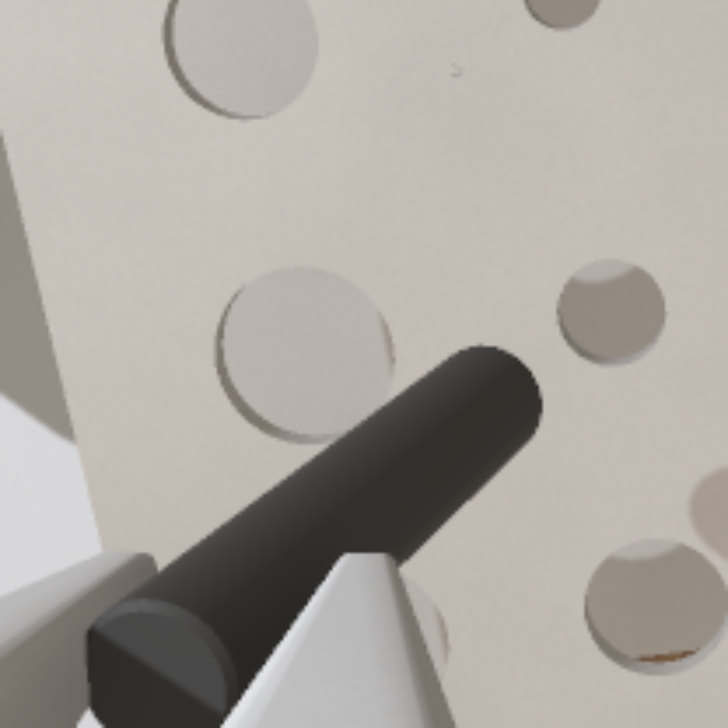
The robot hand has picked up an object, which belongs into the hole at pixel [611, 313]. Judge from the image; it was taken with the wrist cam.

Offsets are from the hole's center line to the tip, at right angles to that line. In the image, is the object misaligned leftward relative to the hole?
Yes

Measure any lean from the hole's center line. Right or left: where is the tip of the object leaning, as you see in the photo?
right

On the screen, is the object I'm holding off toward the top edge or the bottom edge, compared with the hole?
bottom

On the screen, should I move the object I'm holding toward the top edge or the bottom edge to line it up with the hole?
top

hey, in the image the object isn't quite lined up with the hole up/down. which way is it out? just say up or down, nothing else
down
